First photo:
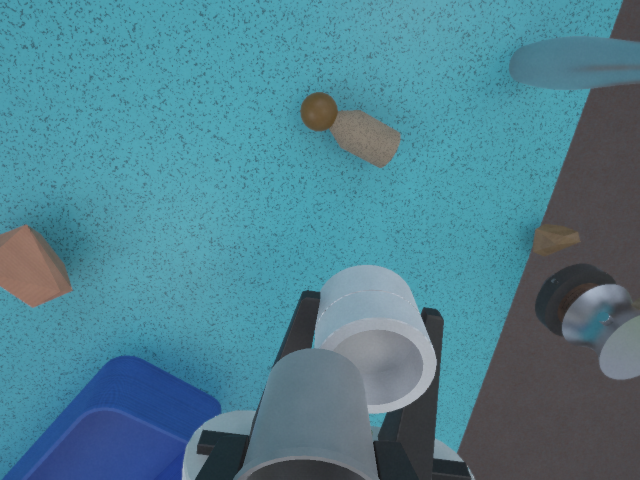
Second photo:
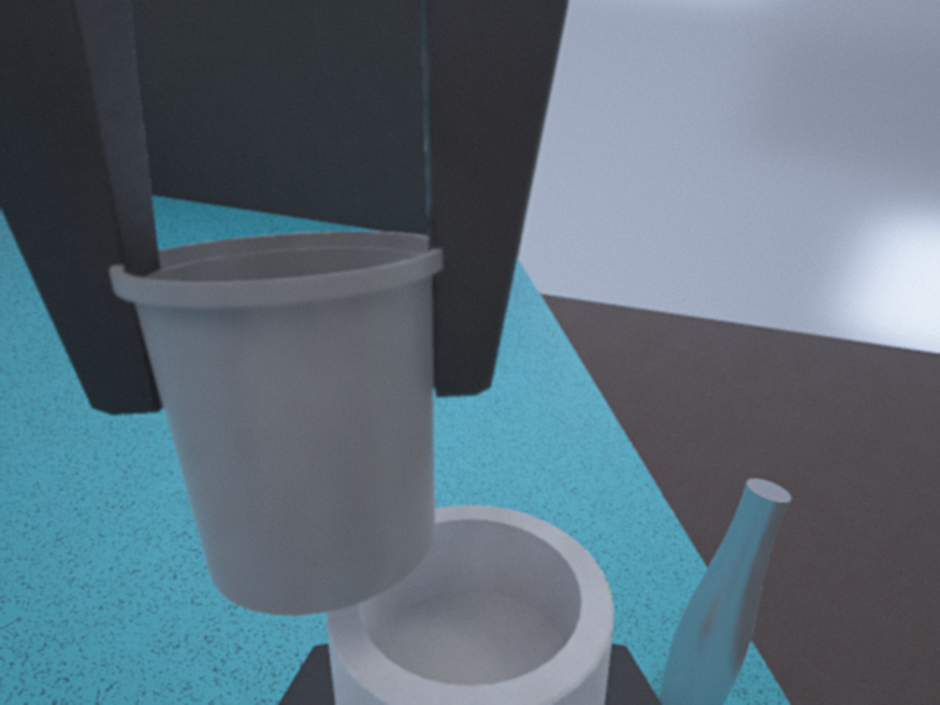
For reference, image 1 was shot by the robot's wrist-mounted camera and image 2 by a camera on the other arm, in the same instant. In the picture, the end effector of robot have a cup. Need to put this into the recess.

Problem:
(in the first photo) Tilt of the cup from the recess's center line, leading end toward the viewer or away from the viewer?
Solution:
Away
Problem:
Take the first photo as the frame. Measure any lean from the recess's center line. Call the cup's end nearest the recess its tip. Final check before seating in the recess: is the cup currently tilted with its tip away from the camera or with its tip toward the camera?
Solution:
It is tilted with its tip 2° away from the camera.
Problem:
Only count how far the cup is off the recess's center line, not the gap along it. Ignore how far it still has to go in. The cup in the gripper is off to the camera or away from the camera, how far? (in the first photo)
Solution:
To the camera, 3.3 mm.
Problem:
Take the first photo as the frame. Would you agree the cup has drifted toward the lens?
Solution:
Yes
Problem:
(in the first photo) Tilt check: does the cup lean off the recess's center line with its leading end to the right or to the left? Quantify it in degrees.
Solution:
1° right
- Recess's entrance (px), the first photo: (375, 369)
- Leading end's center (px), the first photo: (315, 388)
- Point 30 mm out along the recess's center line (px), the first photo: (388, 450)
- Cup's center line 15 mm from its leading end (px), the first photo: (312, 428)
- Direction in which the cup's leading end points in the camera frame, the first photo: [0.04, -0.37, 0.93]
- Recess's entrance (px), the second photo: (470, 587)
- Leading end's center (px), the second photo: (326, 533)
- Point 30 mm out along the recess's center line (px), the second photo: (470, 396)
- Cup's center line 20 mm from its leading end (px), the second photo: (308, 396)
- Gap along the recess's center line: 10.4 mm
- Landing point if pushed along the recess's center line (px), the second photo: (332, 594)
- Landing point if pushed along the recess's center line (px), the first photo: (316, 364)
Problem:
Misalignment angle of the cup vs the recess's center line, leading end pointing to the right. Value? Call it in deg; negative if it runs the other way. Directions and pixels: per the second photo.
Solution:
2
